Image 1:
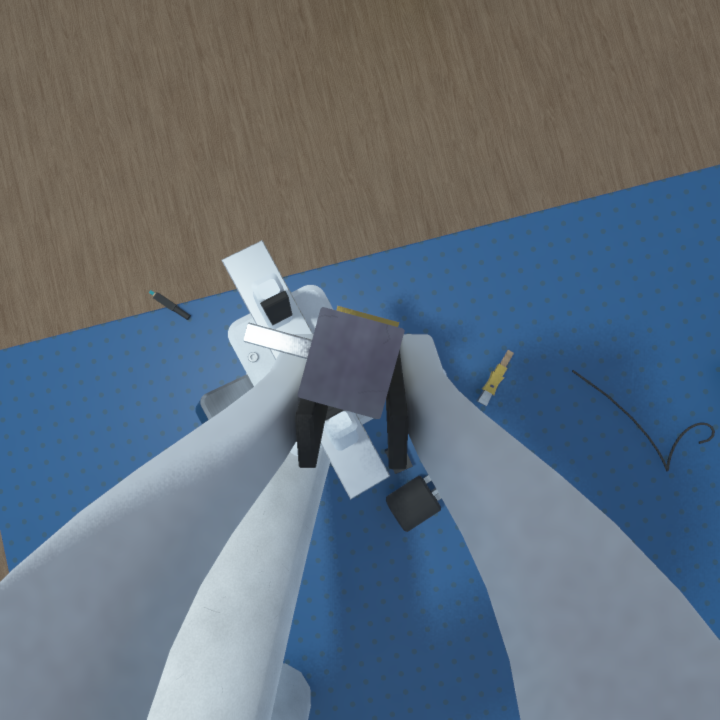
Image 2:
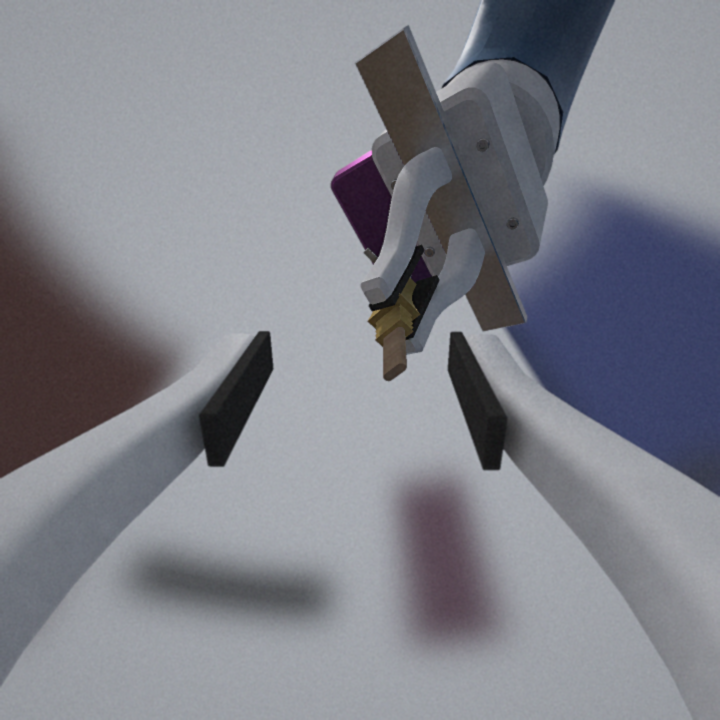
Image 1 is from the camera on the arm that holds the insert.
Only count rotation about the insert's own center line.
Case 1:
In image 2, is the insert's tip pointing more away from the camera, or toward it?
toward

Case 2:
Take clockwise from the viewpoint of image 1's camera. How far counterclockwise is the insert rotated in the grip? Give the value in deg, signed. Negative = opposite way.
-15

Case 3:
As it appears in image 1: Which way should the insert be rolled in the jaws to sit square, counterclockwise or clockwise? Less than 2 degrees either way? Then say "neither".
counterclockwise

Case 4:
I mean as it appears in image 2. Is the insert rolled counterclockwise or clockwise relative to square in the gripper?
counterclockwise
